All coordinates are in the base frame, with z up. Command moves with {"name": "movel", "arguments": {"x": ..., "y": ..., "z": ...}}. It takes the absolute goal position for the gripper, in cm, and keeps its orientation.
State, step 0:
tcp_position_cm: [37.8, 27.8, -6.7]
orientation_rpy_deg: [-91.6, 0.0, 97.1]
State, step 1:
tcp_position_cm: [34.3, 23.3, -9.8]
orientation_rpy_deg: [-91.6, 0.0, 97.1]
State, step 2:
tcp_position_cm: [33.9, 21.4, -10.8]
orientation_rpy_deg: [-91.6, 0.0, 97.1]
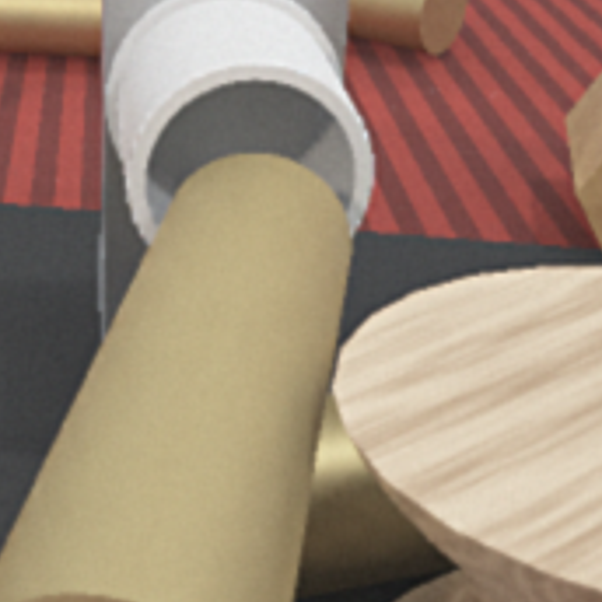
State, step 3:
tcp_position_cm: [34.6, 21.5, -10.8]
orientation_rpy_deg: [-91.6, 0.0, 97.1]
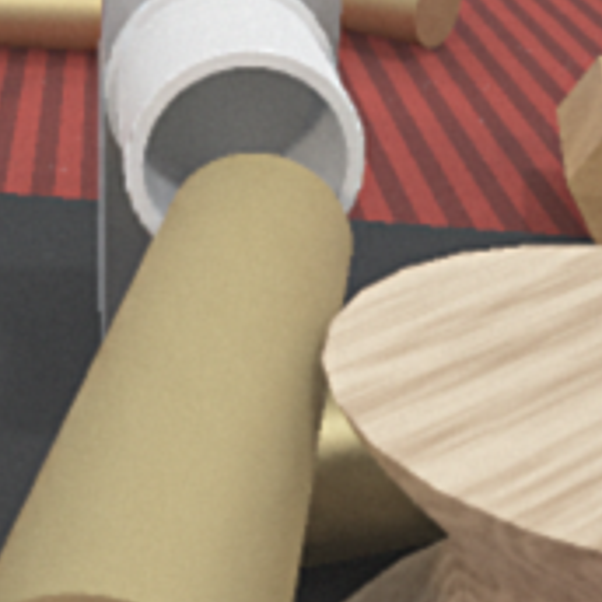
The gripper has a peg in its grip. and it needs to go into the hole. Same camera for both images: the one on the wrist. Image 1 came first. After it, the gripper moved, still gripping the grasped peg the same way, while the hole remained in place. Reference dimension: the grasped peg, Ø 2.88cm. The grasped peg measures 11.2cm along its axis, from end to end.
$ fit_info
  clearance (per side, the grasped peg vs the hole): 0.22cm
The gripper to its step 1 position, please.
{"name": "movel", "arguments": {"x": 34.3, "y": 23.3, "z": -9.8}}
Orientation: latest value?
[-91.6, 0.0, 97.1]
